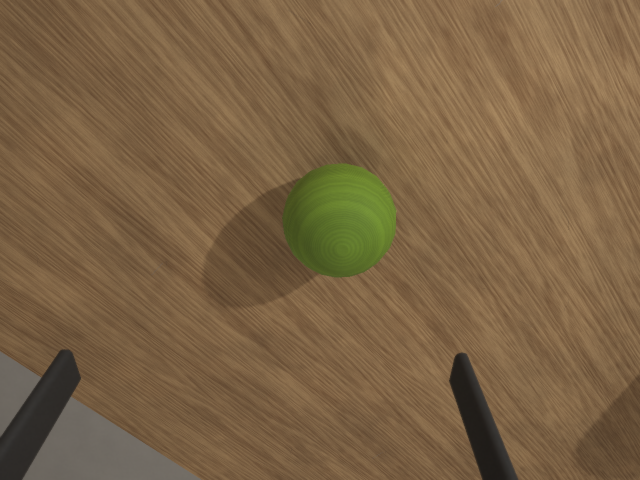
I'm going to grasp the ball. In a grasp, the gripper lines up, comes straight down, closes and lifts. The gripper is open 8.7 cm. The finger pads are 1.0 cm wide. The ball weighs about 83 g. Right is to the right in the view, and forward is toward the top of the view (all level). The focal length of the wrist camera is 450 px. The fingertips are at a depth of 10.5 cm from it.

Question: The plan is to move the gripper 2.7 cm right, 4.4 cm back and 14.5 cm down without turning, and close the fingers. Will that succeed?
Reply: Yes.
